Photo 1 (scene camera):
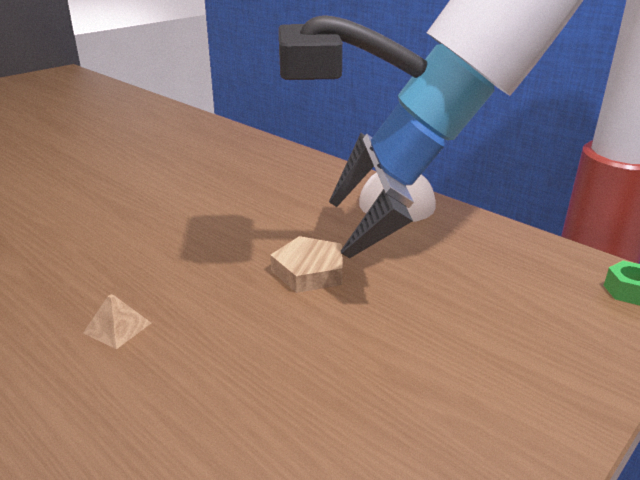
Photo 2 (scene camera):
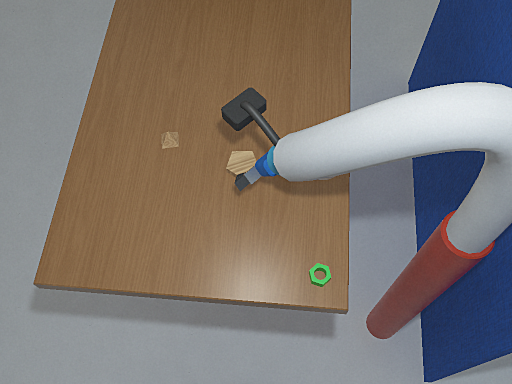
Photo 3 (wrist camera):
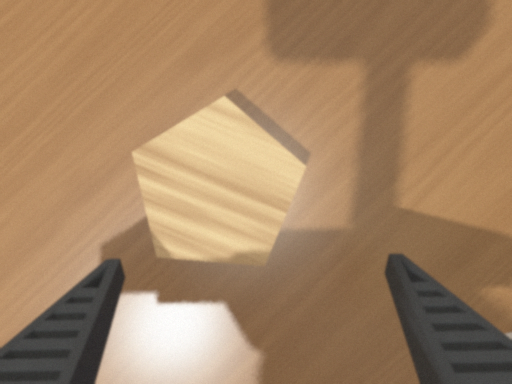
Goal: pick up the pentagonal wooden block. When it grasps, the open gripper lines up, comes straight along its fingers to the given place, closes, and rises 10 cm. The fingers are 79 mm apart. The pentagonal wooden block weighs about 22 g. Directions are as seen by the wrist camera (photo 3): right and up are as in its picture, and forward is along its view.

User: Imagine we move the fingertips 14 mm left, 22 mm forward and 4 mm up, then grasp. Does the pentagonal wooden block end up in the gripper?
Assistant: Yes.
